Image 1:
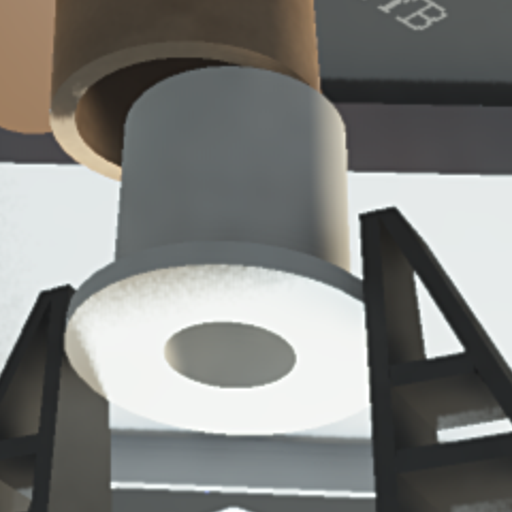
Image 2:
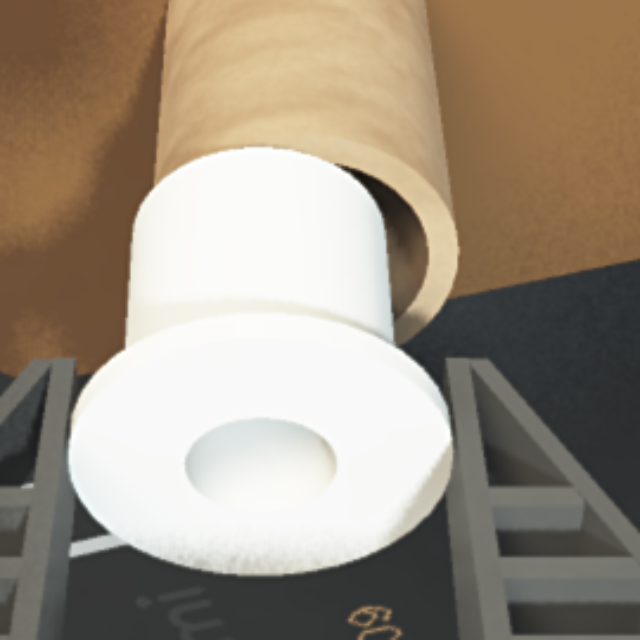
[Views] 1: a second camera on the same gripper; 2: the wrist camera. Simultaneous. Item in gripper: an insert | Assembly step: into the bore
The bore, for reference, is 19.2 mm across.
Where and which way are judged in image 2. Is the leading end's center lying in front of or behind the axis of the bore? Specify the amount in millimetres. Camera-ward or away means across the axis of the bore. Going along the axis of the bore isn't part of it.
In front, 2.7 mm
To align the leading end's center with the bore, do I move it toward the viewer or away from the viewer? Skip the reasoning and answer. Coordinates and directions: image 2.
Away
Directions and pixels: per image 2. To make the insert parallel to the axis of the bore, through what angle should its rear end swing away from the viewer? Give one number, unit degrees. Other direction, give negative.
-5
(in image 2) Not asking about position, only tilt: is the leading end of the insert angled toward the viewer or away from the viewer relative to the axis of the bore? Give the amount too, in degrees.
Toward, 5°
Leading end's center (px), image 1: (234, 136)
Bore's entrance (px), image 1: (184, 121)
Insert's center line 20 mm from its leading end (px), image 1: (229, 343)
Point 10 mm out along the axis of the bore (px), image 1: (185, 223)
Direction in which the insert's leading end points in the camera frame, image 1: [0.11, -0.71, 0.69]
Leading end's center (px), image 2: (259, 243)
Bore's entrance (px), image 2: (303, 261)
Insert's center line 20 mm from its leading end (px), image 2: (260, 453)
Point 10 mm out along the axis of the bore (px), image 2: (306, 351)
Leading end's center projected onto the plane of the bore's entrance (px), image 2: (259, 234)
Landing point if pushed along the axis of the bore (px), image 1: (233, 126)
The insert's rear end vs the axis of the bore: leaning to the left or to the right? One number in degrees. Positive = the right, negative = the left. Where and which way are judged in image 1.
-3
